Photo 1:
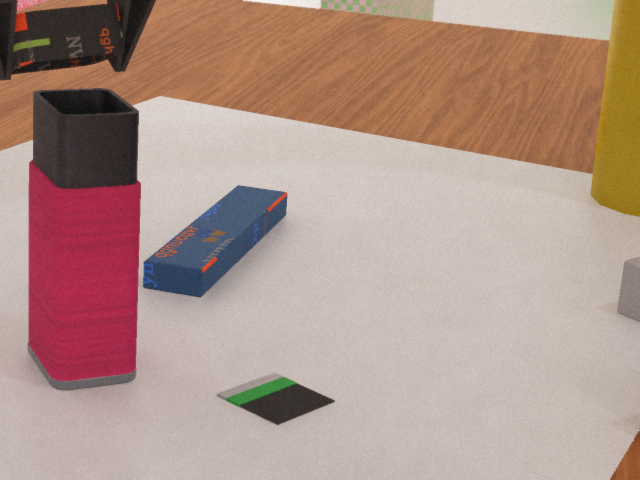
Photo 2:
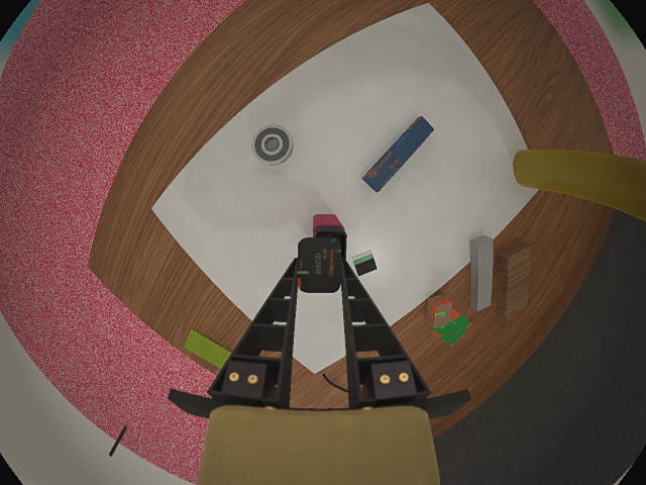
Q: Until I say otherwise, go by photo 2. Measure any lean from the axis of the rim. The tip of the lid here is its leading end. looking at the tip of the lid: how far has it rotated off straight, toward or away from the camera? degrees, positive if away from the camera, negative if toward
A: +19°

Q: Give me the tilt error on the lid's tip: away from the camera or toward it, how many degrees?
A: Away from the camera, 19°

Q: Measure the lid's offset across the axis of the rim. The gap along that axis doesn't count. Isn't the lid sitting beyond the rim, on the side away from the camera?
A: Yes

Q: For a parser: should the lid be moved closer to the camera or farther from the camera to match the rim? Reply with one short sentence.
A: It should be moved closer to the camera.

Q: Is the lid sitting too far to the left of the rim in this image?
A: Yes

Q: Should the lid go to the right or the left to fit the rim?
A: It should go to the right.
